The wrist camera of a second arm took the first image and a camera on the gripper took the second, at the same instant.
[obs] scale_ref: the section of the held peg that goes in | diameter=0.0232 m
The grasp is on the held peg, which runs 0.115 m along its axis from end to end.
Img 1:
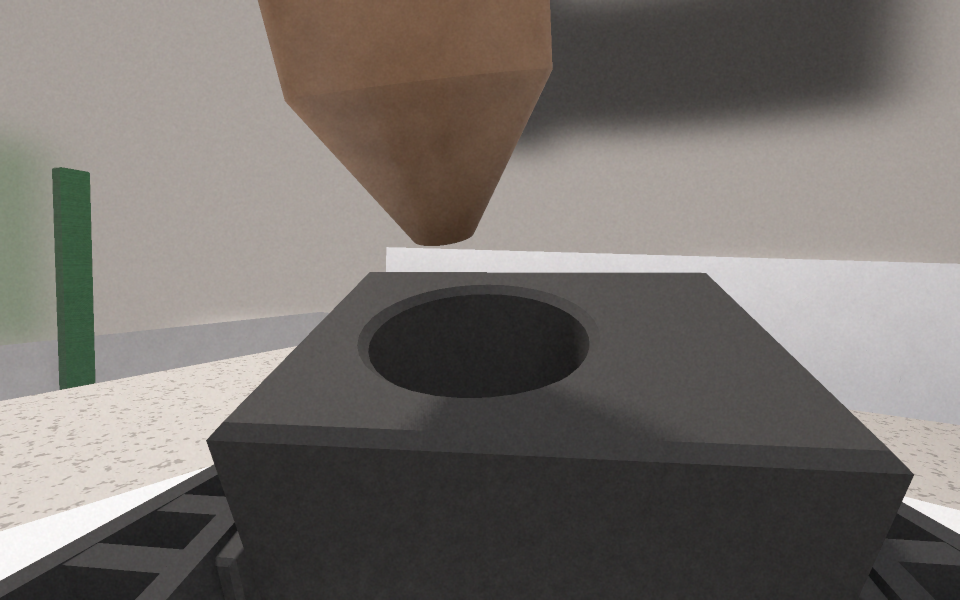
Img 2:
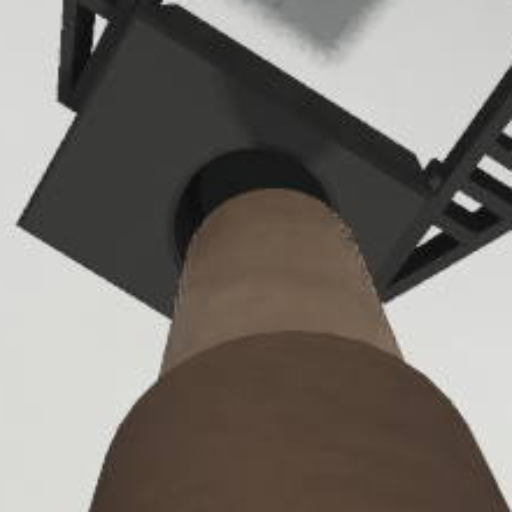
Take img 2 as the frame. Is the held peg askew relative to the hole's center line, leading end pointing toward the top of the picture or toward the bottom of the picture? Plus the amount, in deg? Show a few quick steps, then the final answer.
Leading end at (270, 249)
50 mm back along its center line: (280, 378)
If it were straight, that would be at (240, 373)
The difference has a component of 3.3 px toward the bottom of the picture
At about 9.69 px/mm, that's 3.3 / 9.69 = 0.3 mm
Its tail end leans asin(0.3 / 50) = 0° that way
Final answer: 0 deg

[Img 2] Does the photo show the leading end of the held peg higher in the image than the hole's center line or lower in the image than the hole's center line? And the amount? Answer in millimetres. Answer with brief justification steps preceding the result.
Leading end at (270, 249), hole at (253, 230)
Gap along the axis ≈ 11.2 mm
Pushed straight in, it lands at (275, 232)
Its miss has a component of 1.2 px toward the bottom of the picture
Scale that way ≈ 6.39 px/mm
Offset = 1.2 / 6.39 = 0.2 mm
Final answer: 0.2 mm lower

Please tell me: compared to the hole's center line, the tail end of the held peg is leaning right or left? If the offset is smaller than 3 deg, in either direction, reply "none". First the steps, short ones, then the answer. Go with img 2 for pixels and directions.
Leading end at (270, 249)
50 mm back along its center line: (280, 378)
If it were straight, that would be at (240, 373)
The difference has a component of 40.9 px right
At about 10.35 px/mm, that's 40.9 / 10.35 = 4.0 mm
Its tail end leans asin(4.0 / 50) = 5° that way, so its leading end points left
Final answer: Right

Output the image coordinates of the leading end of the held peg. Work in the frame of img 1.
(443, 236)

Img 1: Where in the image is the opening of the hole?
(478, 327)

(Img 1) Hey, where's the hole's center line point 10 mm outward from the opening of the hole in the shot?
(474, 243)

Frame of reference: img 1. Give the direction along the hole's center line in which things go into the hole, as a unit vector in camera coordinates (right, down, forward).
[0.04, 0.92, 0.39]

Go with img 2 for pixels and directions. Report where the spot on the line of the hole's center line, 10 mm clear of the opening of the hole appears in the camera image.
(247, 246)

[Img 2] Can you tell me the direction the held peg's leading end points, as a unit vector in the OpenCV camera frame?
[0.04, -0.30, 0.95]

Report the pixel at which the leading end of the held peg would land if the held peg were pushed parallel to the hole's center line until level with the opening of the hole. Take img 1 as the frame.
(450, 333)

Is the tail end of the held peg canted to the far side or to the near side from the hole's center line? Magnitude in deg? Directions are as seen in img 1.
1 deg to the near side
